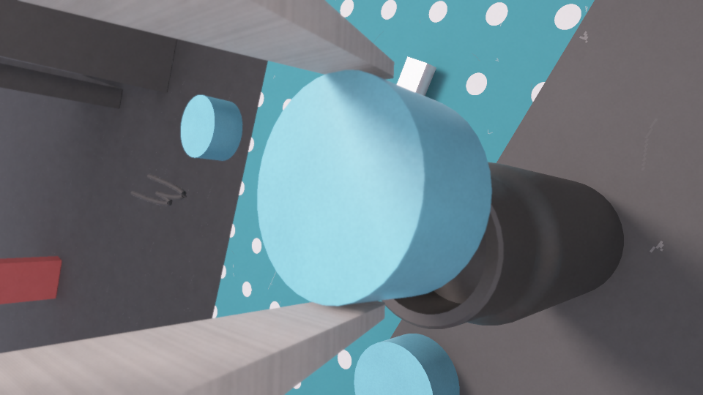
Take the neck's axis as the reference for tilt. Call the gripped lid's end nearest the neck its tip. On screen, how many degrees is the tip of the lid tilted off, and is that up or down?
2°, down
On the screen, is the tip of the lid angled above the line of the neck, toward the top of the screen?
No
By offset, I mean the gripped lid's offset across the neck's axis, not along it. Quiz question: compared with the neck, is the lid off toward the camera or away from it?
Toward it
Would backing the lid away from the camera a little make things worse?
No
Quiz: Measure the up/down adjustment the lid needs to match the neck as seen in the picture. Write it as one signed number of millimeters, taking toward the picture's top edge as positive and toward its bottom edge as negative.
-11.3 mm
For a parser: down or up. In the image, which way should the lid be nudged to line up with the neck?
down
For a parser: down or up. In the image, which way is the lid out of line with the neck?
up
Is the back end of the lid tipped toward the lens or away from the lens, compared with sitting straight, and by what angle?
Away from the lens, 2°
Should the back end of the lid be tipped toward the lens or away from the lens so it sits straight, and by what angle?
Toward the lens, 2°
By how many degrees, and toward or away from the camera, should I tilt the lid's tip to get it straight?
2 degrees, away from the camera.
